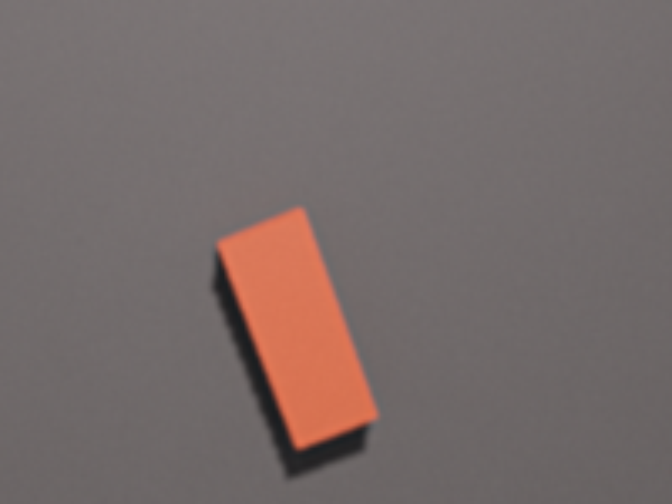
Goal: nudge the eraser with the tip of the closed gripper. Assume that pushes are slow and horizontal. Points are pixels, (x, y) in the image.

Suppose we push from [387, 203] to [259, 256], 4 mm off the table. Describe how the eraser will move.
It slides, and turns counterclockwise by about 45° (seen from above).
